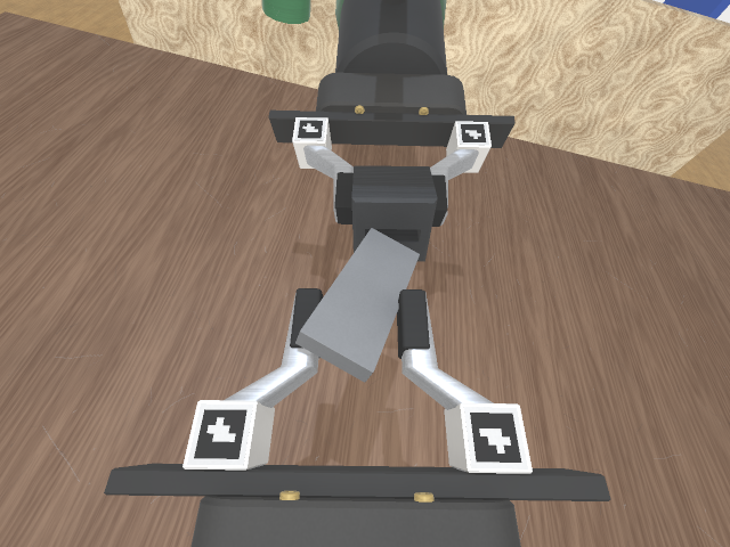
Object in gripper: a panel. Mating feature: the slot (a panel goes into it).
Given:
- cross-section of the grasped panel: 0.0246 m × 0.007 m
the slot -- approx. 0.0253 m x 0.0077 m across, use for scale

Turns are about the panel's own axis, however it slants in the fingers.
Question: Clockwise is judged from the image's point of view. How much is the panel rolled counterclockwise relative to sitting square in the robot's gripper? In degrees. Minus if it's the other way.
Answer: -21.7
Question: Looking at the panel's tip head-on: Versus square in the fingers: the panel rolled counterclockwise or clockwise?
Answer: counterclockwise
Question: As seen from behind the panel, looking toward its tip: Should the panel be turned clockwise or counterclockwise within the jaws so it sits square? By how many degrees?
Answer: 21.7 degrees counterclockwise
